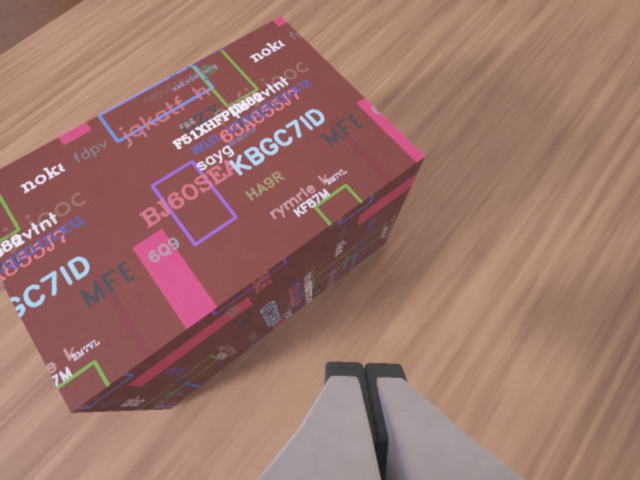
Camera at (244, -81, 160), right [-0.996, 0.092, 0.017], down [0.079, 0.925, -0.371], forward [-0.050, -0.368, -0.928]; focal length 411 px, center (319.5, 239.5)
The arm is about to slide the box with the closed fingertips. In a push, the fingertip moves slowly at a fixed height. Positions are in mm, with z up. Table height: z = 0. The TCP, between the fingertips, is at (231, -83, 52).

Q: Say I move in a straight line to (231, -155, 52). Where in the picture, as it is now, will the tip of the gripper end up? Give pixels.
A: (333, 147)

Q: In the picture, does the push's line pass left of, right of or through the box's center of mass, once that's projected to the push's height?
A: Right of it

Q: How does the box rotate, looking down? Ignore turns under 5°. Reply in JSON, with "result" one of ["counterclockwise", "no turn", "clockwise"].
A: {"result": "counterclockwise"}

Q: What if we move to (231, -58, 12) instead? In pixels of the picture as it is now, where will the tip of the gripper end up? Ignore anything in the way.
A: (358, 478)
